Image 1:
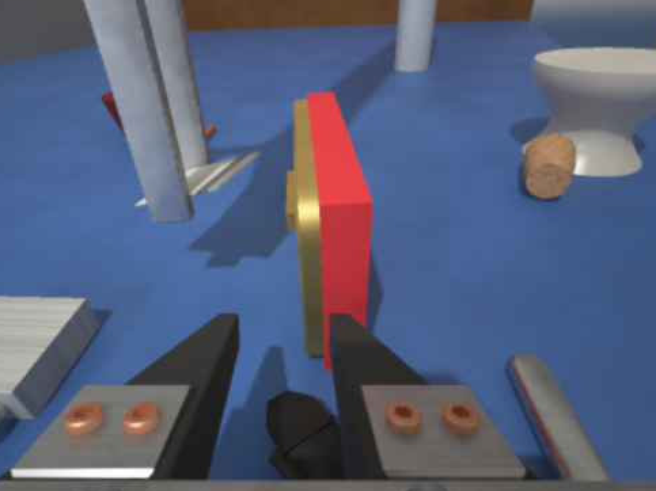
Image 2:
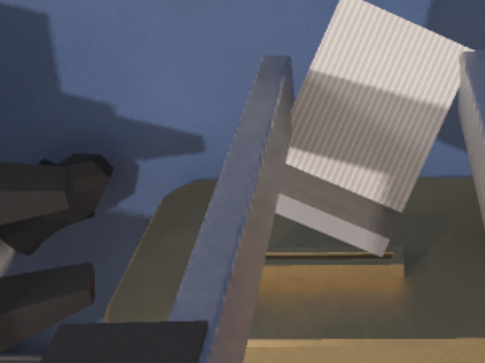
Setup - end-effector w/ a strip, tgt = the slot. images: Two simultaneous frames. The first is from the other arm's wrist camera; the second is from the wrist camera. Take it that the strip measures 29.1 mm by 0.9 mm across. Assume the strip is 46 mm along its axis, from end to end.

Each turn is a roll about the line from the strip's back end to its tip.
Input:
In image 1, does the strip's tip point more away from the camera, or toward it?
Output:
Toward
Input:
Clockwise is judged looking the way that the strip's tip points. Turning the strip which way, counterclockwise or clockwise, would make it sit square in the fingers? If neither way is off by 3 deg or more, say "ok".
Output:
Clockwise
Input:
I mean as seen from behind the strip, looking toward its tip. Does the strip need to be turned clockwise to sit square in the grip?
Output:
Yes
